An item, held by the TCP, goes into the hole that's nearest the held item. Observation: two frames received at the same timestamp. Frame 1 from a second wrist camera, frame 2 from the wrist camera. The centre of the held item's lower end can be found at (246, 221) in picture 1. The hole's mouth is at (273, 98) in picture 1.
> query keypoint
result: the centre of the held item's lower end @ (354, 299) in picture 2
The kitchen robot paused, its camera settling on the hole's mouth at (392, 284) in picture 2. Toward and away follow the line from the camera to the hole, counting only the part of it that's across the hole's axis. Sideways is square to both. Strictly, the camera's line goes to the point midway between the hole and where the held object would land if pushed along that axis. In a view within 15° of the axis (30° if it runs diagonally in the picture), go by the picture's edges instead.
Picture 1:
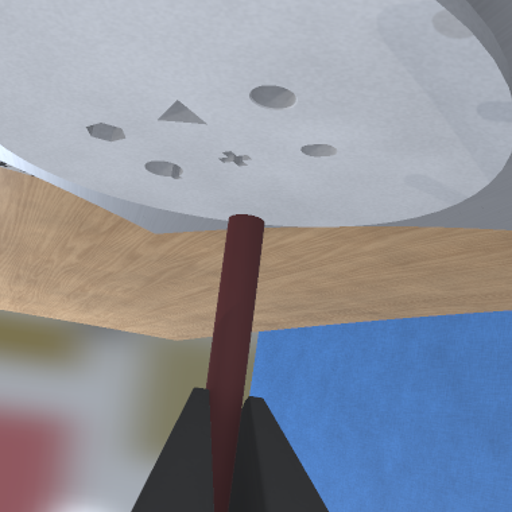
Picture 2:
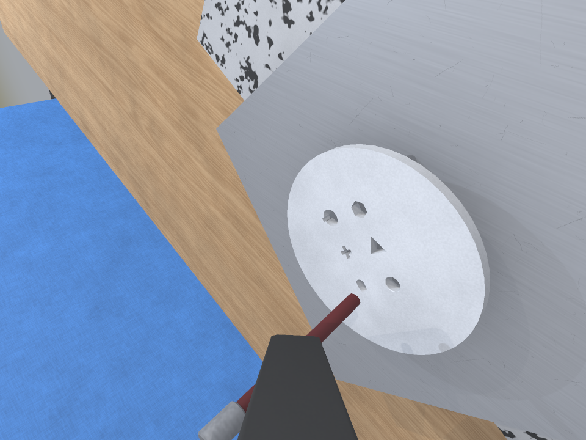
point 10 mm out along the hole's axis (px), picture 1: (265, 155)
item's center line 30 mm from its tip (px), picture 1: (220, 423)
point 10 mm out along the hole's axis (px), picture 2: (379, 297)
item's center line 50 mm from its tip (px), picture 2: (260, 391)
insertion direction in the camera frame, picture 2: [0.70, -0.39, 0.60]
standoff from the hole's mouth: 18.5 mm
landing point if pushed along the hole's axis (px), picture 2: (380, 276)
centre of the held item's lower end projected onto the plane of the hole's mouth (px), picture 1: (262, 114)
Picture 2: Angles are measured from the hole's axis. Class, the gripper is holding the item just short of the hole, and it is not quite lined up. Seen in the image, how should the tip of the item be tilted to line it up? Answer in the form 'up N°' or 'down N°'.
down 2°
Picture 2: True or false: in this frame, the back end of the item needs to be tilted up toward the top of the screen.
True
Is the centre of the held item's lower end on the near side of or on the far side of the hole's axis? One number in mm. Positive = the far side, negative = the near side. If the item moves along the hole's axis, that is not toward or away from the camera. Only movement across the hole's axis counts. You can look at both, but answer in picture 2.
1.7
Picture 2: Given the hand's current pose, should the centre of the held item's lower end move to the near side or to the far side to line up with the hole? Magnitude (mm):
near side, 1.7 mm
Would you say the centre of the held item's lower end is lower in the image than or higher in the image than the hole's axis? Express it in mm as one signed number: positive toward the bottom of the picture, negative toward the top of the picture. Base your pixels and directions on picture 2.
-5.6
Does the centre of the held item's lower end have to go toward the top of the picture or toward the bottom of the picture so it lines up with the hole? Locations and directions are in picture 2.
down
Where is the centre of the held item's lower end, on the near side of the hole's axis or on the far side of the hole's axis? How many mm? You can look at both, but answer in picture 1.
far side, 5.7 mm
